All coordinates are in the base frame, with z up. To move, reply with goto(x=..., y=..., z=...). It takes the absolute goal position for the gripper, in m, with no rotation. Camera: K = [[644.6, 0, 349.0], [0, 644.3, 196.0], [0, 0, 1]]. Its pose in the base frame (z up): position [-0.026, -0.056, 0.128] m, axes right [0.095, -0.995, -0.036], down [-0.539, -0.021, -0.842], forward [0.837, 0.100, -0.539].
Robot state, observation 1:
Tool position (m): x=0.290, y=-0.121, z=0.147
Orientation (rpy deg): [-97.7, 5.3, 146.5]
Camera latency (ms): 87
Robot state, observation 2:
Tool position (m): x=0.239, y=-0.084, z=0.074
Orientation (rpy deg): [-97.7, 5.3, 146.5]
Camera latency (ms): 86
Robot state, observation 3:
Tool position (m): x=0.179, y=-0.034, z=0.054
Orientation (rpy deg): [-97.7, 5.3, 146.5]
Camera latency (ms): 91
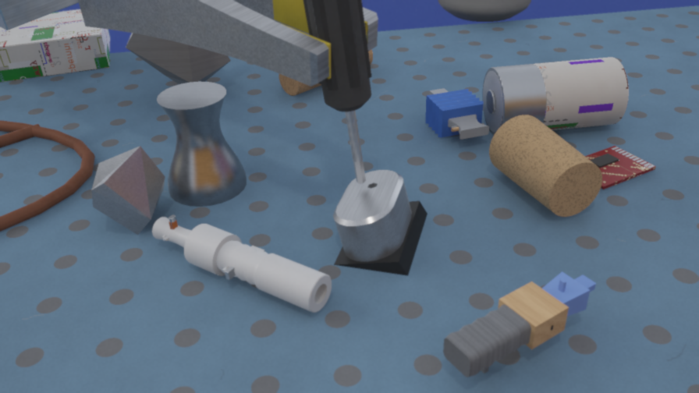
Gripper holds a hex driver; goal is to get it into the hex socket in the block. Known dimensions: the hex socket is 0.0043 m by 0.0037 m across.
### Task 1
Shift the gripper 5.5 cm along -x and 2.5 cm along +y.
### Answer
goto(x=0.124, y=-0.009, z=0.054)
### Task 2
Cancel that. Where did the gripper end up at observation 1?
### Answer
x=0.290, y=-0.121, z=0.147
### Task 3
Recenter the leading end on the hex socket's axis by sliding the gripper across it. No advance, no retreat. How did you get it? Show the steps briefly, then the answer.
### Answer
Now at x=0.179, y=-0.034, z=0.054
Move by x=0.000, y=-0.004, z=0.001
x: 0.179 + 0.000 = 0.179
y: -0.034 - 0.004 = -0.038
z: 0.054 + 0.001 = 0.055
=> goto(x=0.179, y=-0.038, z=0.055)
